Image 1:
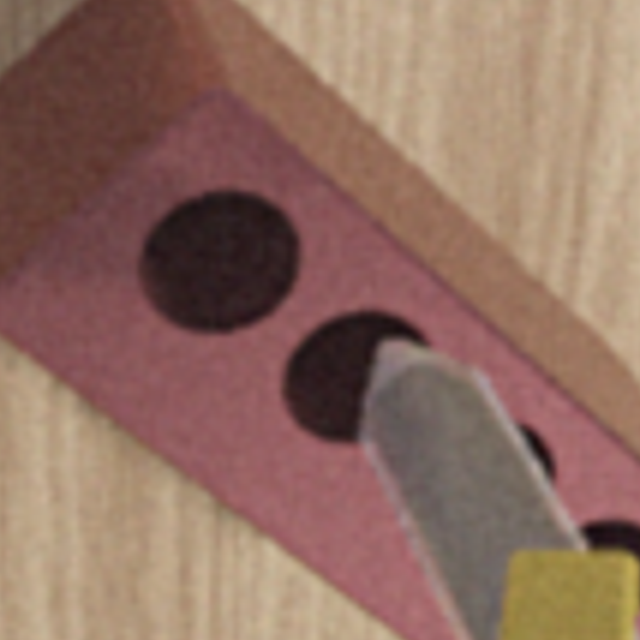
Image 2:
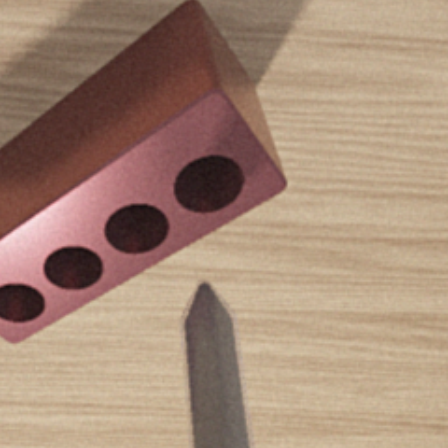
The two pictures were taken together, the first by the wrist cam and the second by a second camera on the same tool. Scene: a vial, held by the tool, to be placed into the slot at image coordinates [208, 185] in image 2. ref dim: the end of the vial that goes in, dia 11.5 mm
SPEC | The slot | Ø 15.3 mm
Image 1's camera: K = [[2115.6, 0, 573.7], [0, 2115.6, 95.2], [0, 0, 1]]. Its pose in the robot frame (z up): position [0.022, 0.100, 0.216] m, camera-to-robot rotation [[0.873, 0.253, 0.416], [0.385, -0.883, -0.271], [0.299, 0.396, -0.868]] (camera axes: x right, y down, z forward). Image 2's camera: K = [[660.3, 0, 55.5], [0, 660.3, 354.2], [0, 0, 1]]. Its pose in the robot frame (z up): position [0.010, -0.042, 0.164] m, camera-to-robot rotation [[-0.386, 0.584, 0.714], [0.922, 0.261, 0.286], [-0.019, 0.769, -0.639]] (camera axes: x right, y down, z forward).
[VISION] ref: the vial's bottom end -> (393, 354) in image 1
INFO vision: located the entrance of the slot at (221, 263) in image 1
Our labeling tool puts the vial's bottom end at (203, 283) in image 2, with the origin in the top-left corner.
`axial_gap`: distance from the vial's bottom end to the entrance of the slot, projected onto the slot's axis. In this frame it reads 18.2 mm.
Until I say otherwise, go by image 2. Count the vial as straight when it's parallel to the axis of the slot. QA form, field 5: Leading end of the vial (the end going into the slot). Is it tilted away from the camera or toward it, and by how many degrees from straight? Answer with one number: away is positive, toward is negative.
-3°

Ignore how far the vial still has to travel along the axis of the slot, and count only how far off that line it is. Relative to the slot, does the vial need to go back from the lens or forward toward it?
Forward toward the lens, 11.1 mm.

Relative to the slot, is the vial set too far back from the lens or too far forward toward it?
Too far back from the lens, 11.1 mm.

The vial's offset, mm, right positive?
-4.9 mm

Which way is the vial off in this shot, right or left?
It's off to the left.

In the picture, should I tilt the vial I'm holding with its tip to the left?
Yes

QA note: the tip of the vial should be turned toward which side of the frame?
Left
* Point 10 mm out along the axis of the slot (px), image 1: (239, 315)
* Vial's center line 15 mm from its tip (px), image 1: (445, 450)
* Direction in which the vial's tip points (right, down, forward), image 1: [-0.36, -0.42, 0.84]
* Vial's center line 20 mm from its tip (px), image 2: (211, 358)
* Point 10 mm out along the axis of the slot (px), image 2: (214, 214)
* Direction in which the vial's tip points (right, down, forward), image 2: [0.05, -0.81, 0.59]
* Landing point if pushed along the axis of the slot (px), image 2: (194, 228)
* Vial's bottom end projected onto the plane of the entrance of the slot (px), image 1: (350, 257)
